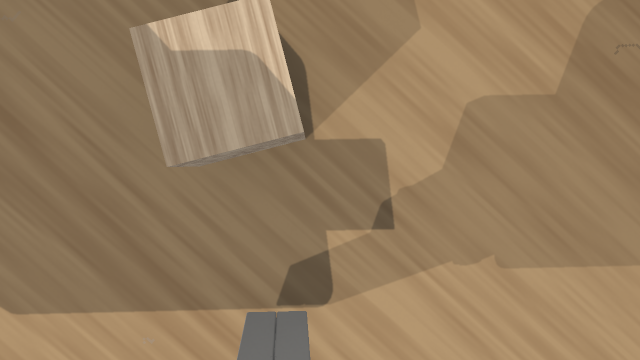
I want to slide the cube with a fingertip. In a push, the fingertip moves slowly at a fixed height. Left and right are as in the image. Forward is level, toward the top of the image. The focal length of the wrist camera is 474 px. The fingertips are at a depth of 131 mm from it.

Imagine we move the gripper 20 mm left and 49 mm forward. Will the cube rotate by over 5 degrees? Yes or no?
Yes
